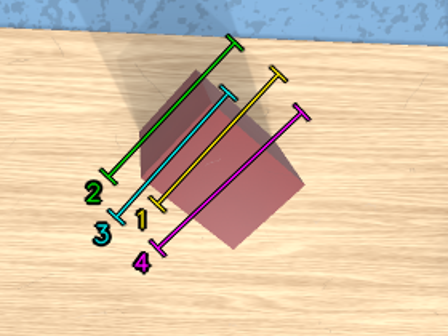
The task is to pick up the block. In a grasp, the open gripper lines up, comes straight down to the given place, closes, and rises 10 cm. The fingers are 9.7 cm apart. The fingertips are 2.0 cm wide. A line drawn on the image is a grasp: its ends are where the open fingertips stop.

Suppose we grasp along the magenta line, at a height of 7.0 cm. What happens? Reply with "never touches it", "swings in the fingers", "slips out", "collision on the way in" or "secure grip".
never touches it
